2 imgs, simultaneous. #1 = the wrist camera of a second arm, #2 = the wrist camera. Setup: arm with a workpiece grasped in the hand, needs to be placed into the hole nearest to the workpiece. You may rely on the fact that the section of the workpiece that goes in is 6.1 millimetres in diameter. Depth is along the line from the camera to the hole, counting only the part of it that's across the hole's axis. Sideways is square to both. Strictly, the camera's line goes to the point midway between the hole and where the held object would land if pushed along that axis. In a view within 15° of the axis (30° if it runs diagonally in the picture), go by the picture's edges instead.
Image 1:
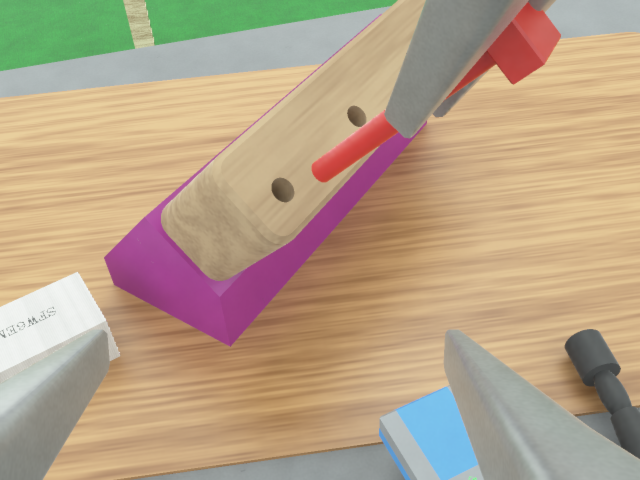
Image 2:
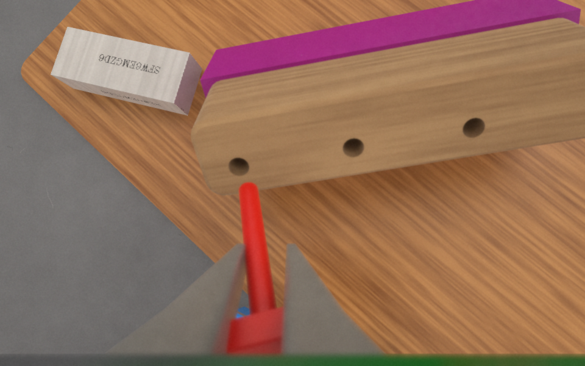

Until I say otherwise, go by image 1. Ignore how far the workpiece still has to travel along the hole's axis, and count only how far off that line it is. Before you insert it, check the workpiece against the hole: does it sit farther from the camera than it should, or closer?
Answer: Farther
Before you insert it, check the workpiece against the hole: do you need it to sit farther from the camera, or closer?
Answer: Closer
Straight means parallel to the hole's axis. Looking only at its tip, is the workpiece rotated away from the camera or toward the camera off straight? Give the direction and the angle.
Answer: Toward the camera, 9°
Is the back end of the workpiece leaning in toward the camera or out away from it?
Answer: away
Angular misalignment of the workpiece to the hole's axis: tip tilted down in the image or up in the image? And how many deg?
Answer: 0°
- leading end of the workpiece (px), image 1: (320, 171)
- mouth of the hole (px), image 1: (282, 189)
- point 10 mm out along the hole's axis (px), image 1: (301, 176)
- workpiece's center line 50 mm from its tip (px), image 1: (468, 65)
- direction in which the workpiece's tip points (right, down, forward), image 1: [-0.61, 0.37, 0.70]
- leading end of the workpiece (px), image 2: (248, 190)
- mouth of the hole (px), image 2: (238, 166)
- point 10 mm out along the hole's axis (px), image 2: (235, 182)
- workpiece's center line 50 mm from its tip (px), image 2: (262, 306)
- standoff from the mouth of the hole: 12 mm
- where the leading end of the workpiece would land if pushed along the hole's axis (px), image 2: (251, 171)
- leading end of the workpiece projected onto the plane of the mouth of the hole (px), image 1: (297, 188)
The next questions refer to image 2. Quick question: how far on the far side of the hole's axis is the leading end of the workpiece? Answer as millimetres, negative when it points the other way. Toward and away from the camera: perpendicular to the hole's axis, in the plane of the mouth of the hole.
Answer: +1
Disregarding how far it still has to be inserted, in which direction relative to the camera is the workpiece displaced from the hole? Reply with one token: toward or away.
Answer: away
